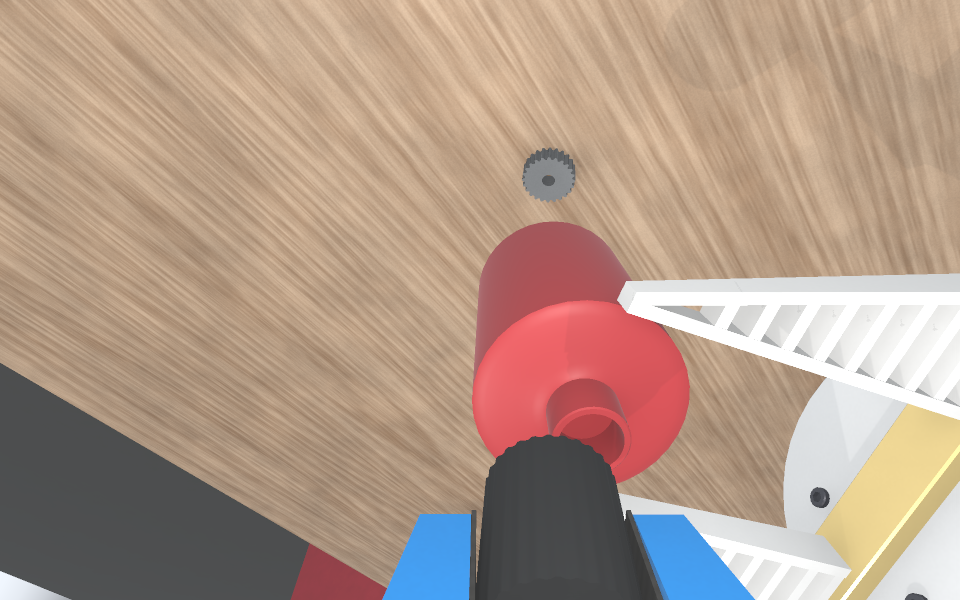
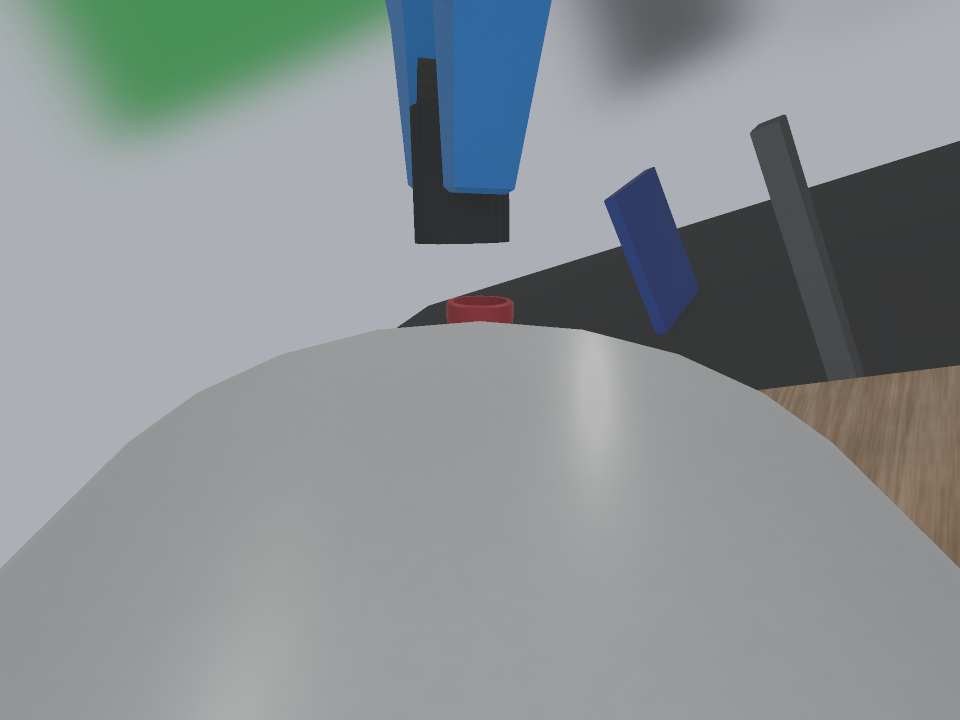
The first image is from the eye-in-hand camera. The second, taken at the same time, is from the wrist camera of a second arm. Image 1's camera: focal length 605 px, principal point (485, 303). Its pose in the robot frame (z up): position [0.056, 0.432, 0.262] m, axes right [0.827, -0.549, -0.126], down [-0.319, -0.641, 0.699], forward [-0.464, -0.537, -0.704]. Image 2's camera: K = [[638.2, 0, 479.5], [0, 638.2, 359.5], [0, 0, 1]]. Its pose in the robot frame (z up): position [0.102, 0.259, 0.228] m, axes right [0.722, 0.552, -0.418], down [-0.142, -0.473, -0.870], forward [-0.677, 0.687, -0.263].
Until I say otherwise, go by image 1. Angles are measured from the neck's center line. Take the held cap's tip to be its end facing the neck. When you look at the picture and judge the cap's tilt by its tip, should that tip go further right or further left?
The tip should go further left.
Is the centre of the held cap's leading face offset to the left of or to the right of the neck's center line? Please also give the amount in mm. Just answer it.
7.8 mm left
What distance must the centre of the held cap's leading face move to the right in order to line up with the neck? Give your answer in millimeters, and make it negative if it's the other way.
7.8
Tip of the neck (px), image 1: (591, 442)
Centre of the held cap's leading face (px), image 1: (550, 490)
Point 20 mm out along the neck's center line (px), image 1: (614, 527)
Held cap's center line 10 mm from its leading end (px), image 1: (553, 538)
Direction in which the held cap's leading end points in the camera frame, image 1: [0.06, -0.36, 0.93]
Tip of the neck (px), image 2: (479, 300)
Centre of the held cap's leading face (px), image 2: (462, 242)
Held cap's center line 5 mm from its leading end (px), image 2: (461, 217)
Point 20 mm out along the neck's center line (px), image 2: (479, 198)
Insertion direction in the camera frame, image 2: [0.00, 0.97, 0.26]
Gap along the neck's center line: 11.1 mm
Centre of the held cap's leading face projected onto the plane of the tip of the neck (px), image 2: (462, 295)
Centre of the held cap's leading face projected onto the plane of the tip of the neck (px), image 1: (544, 447)
